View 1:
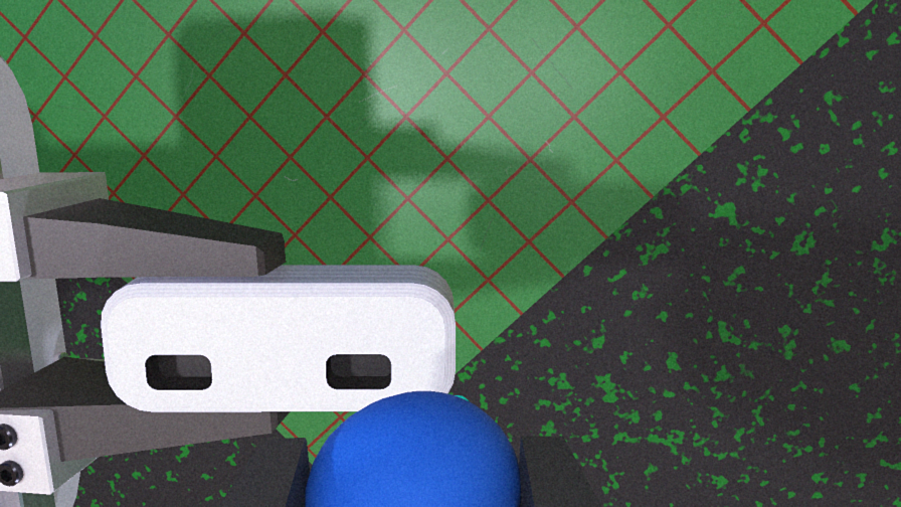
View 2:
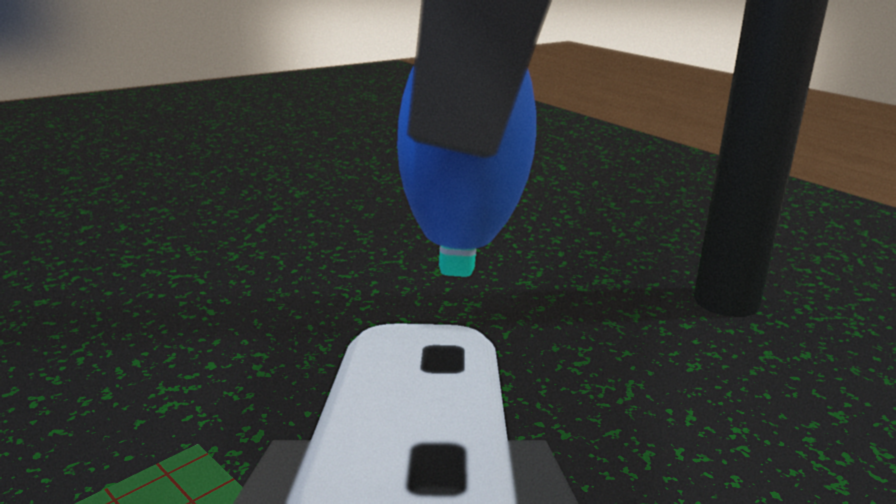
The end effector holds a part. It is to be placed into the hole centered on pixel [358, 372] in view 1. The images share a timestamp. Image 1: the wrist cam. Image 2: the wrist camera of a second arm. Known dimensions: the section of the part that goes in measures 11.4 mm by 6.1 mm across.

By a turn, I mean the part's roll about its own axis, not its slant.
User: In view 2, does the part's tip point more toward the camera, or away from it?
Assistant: Away

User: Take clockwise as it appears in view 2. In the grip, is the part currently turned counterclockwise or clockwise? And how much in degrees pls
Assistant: 0°
